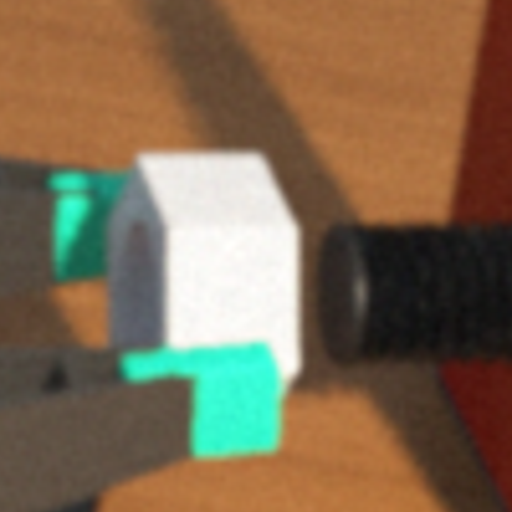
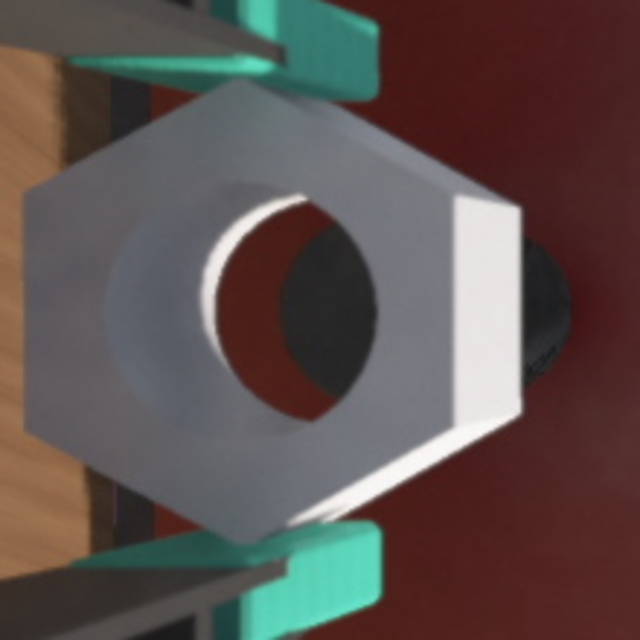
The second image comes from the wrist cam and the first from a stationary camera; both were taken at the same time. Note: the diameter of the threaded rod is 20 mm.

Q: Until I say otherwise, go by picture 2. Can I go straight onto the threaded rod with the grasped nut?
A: Yes. It's lined up and straight, so guide it straight on.
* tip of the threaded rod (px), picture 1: [334, 293]
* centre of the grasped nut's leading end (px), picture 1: [261, 295]
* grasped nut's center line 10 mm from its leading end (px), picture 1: [189, 295]
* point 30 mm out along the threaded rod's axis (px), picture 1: [118, 295]
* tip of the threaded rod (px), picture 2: [380, 310]
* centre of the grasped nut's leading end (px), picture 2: [333, 311]
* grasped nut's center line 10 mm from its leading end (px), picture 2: [282, 311]
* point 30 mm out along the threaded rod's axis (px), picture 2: [226, 311]
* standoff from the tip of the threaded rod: 10.2 mm
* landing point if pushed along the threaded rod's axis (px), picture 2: [378, 310]
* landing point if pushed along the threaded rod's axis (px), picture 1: [333, 294]
